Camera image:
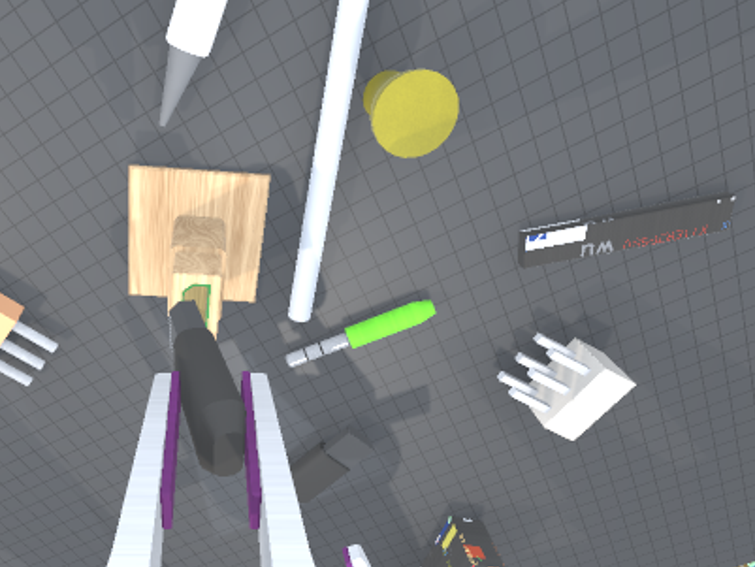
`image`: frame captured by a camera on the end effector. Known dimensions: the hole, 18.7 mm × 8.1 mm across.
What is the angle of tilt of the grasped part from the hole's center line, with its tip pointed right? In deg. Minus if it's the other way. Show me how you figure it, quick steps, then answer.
Tip at [181, 327]
50 mm back along its center line: [223, 441]
If it were straight, that would be at [172, 442]
The difference has a component of 51.5 px right
At about 4.39 px/mm, that's 51.5 / 4.39 = 11.7 mm
Its back end leans asin(11.7 / 50) = 14° that way, so its tip points left
So: -14
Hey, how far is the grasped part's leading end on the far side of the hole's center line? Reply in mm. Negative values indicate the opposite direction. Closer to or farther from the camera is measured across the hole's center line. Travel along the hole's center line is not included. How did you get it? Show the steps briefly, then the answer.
Tip at [181, 327], hole at [194, 310]
Gap along the axis ≈ 26.6 mm
Pushed straight in, it lands at [185, 286]
Its miss has a component of 22.8 px to the near side
Scale that way ≈ 2.56 px/mm
Offset = 22.8 / 2.56 = 8.9 mm
So: -8.9
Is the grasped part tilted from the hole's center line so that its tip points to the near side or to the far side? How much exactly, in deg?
0 degrees
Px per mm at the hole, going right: 2.9
